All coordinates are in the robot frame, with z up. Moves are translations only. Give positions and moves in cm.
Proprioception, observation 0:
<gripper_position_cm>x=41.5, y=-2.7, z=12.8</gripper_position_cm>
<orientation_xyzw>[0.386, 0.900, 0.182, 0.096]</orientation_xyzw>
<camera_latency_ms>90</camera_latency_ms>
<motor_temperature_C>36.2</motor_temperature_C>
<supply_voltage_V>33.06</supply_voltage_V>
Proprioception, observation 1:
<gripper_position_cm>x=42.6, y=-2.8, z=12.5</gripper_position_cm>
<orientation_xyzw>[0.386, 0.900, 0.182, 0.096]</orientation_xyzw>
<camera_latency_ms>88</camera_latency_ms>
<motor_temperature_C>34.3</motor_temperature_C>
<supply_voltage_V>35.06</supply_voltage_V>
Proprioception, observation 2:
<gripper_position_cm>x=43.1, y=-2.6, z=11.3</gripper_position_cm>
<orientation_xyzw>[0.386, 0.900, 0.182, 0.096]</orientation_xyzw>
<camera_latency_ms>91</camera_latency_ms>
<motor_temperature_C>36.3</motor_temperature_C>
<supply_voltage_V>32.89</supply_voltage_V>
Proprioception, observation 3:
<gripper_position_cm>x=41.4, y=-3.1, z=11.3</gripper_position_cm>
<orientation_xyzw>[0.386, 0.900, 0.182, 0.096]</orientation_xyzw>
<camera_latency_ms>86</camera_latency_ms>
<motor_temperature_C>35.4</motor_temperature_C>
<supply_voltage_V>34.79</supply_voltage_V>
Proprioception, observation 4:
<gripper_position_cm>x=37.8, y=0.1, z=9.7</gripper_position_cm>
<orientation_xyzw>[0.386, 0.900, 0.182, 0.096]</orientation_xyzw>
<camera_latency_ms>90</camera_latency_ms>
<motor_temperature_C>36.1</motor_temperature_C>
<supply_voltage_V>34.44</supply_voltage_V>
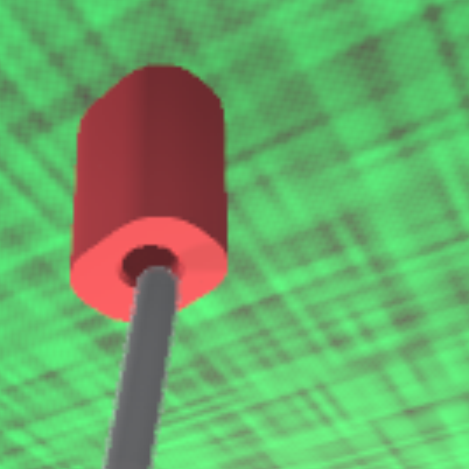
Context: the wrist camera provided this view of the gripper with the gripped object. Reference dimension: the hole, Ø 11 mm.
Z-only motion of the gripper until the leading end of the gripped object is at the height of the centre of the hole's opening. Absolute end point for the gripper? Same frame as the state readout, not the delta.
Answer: x=37.8, y=0.1, z=9.5
